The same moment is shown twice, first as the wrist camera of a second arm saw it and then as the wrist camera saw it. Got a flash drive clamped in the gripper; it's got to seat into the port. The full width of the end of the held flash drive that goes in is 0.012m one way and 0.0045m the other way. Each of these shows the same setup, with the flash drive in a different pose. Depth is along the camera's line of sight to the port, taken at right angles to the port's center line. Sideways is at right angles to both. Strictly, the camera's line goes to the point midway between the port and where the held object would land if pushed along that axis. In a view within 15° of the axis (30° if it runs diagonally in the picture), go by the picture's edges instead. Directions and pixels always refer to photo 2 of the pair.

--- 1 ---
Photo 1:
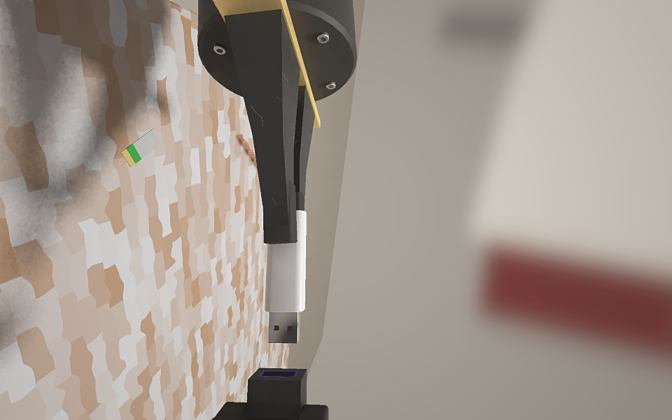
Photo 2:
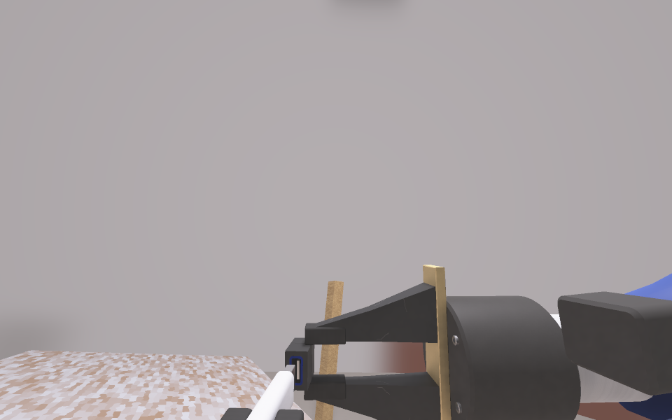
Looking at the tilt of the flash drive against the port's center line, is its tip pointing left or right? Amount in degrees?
0°
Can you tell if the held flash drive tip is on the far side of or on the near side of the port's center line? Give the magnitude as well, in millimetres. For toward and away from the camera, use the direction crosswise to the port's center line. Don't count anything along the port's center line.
1.6 mm to the near side
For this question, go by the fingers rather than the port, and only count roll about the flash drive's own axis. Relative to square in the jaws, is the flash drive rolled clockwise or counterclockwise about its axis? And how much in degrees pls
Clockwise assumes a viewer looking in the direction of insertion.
0°
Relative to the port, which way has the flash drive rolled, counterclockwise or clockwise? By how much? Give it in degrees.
0°
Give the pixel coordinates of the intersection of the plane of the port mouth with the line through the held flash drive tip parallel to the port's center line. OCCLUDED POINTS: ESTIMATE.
(296, 367)
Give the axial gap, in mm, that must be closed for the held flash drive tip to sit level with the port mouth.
11.9 mm

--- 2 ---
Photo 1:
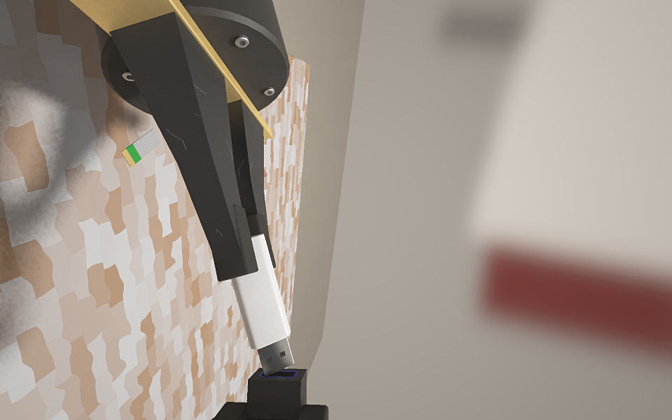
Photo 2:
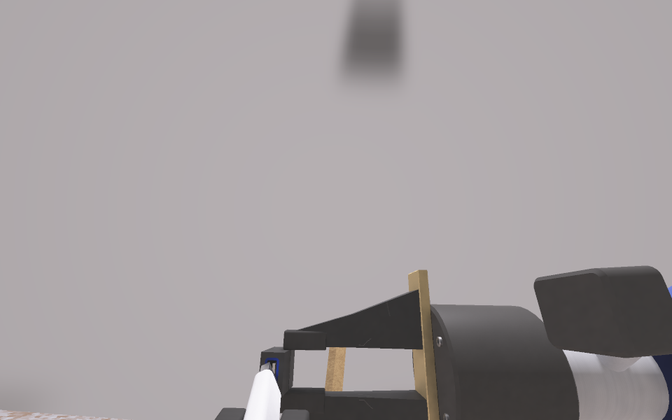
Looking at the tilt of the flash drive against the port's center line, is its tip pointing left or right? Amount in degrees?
14° left
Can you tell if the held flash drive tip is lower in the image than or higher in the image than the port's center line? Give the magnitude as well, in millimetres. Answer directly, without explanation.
0.0 mm
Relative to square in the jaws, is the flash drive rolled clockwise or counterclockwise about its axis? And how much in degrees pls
22° counterclockwise
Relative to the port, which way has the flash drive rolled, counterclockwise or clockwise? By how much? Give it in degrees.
24° counterclockwise
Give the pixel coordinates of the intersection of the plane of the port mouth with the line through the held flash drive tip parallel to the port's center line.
(271, 373)
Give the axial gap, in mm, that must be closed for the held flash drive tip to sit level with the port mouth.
2.2 mm

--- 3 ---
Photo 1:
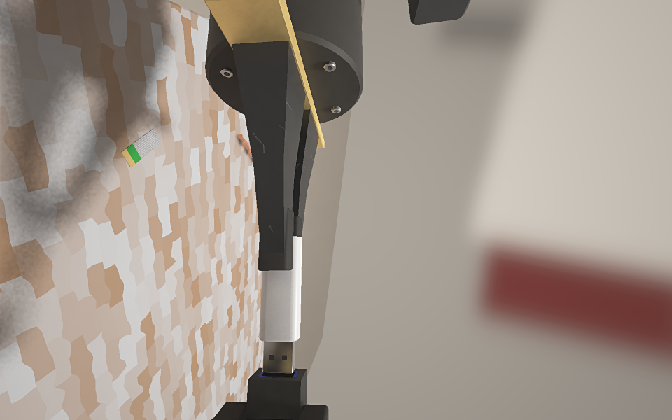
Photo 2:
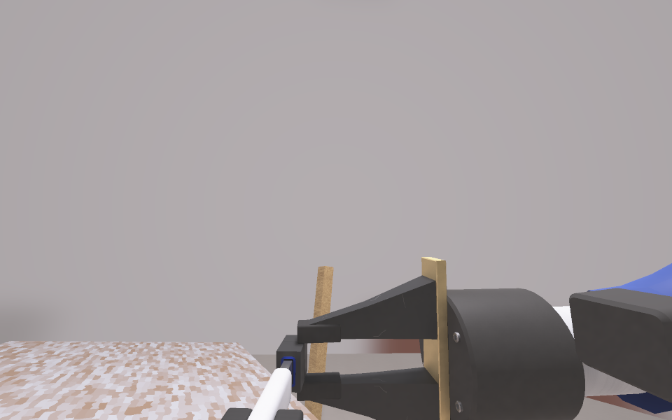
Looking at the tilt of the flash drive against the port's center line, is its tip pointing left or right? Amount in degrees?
0°
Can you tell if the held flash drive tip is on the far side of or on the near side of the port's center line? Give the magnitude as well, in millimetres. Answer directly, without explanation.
0.0 mm
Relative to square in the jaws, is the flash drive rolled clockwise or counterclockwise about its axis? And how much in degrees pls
0°
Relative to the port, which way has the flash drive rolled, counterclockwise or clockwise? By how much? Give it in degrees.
0°
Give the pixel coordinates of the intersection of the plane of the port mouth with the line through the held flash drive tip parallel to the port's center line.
(288, 371)
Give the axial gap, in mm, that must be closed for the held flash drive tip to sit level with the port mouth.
1.0 mm

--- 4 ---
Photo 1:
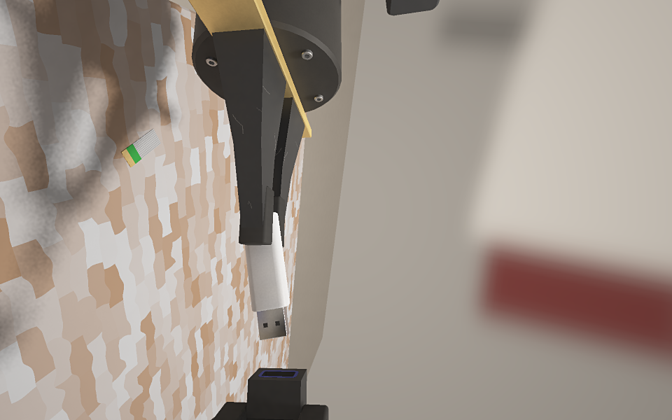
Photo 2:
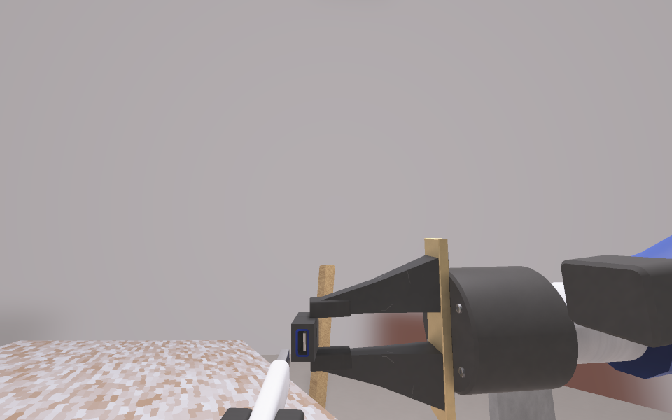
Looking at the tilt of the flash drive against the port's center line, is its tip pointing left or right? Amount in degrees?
5° left
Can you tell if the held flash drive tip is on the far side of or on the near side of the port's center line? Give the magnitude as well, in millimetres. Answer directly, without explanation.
6.6 mm to the far side
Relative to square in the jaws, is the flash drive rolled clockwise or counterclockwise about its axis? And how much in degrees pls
0°
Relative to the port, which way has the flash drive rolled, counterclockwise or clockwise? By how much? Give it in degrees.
1° clockwise
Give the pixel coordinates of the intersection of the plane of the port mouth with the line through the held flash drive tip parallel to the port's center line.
(290, 350)
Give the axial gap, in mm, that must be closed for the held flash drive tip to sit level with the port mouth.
12.1 mm
